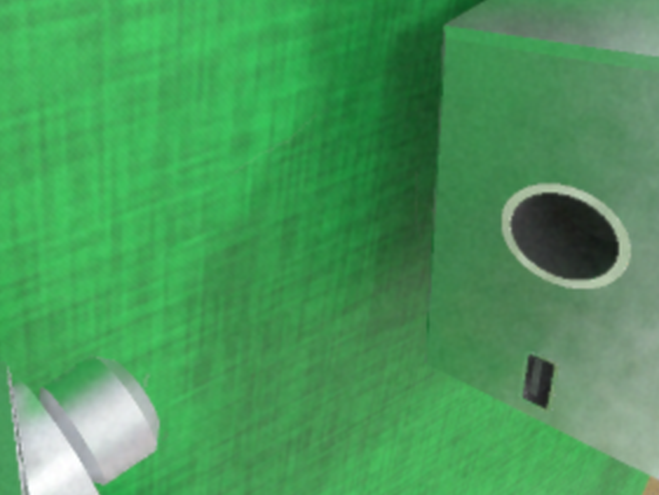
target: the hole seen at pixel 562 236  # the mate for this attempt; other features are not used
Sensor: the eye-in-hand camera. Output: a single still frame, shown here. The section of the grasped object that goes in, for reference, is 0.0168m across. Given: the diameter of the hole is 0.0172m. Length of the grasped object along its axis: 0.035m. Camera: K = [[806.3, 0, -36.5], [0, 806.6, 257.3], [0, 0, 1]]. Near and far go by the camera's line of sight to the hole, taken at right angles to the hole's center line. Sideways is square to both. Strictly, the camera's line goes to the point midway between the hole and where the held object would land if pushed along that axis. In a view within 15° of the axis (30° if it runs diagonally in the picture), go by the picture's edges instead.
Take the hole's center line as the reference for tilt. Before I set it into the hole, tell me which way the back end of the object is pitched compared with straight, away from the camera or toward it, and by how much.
Away from the camera by 10°

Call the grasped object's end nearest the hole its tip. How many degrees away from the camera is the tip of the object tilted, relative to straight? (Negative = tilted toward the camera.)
-10°

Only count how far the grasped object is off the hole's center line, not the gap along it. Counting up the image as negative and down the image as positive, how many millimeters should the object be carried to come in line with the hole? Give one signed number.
+19.1 mm

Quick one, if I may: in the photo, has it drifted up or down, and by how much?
Up, 19.1 mm

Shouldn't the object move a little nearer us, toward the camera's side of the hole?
Yes

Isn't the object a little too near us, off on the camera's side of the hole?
No

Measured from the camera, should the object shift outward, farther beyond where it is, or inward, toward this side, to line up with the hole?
Inward
